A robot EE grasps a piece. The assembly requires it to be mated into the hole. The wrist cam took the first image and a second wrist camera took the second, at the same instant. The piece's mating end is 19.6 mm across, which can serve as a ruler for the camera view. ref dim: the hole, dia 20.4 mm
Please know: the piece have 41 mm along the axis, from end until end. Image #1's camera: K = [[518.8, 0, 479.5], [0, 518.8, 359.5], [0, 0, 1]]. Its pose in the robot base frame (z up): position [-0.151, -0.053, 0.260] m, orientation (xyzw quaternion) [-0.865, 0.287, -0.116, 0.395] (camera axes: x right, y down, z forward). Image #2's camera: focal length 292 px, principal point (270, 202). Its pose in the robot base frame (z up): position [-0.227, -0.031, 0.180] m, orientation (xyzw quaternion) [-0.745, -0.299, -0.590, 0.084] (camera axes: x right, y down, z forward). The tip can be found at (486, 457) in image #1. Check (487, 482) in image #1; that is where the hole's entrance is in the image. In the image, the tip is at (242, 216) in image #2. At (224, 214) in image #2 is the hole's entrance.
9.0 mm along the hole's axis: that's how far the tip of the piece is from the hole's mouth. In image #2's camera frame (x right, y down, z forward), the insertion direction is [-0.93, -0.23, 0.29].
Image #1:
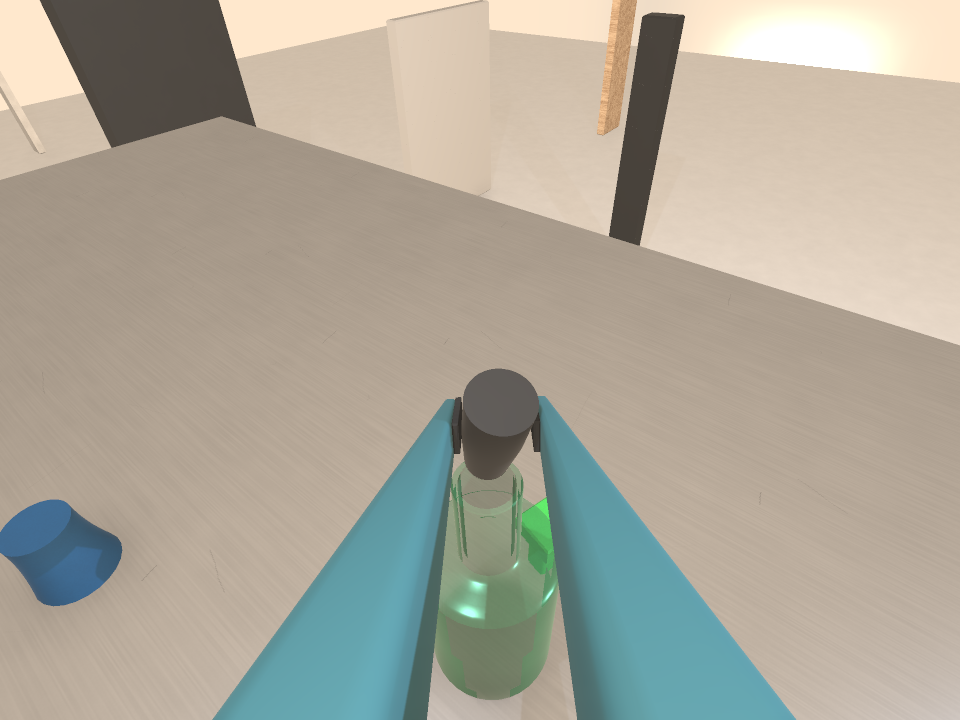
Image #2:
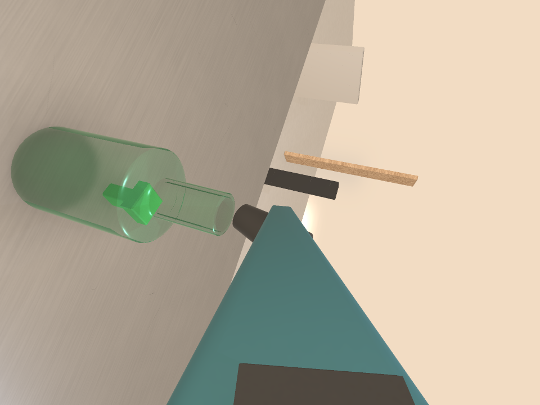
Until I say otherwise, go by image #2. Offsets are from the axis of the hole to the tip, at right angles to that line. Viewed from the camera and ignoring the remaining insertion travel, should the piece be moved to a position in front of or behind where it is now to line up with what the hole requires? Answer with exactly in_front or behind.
in_front
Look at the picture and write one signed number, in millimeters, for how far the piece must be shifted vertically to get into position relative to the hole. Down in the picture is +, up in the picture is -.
+1.6 mm
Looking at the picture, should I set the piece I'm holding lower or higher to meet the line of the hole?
lower
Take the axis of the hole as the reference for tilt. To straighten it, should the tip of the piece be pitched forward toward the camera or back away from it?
The tip should be pitched forward toward the camera.
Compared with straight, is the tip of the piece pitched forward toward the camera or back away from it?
The tip is pitched back away from the camera.
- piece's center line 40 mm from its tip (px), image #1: (500, 402)
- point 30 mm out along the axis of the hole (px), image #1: (485, 424)
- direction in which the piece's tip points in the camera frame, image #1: [-0.08, 0.54, 0.84]
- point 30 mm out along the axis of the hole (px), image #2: (274, 228)
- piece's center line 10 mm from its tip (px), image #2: (255, 224)
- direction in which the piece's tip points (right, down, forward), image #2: [-0.78, -0.41, 0.47]
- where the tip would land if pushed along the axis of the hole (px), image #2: (227, 212)
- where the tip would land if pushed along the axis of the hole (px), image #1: (487, 474)
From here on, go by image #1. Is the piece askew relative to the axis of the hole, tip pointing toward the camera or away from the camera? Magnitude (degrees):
away, 16 degrees
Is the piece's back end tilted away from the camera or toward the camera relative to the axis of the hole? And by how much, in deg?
toward, 16 degrees
